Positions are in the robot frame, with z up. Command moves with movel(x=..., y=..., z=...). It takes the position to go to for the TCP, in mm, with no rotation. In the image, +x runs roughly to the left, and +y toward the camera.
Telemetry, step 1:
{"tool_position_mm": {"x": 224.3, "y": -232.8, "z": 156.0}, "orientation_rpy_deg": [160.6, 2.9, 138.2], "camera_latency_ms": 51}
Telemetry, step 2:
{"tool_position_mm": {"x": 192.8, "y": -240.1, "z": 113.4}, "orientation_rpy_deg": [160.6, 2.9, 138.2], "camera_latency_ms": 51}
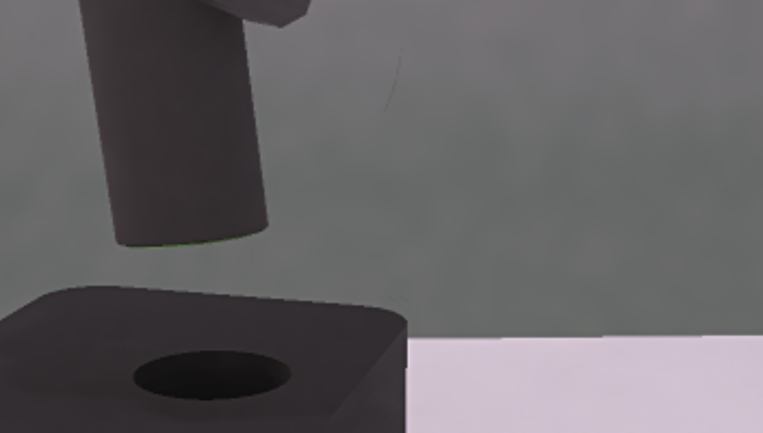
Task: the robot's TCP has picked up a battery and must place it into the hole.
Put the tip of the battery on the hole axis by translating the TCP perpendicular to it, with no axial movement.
movel(x=191.5, y=-240.2, z=113.4)
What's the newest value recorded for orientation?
[160.6, 2.9, 138.2]
